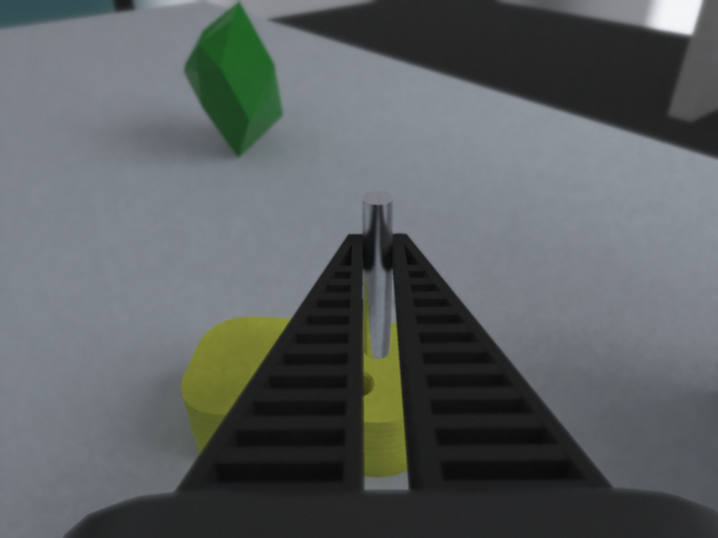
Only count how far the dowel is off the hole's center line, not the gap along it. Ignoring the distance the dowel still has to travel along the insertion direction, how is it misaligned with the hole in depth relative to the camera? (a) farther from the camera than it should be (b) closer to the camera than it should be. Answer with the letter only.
a
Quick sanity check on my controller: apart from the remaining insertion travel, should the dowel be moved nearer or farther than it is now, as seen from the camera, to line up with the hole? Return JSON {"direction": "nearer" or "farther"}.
{"direction": "nearer"}
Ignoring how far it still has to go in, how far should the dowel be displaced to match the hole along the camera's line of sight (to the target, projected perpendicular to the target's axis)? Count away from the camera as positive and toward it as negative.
-2 mm
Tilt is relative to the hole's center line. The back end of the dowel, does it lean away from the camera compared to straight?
Yes
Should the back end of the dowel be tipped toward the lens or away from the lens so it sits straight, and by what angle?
Toward the lens, 3°
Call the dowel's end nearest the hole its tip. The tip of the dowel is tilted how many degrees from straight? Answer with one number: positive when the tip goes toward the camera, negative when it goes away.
+3°
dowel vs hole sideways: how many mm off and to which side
5 mm, right
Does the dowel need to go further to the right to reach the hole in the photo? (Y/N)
N
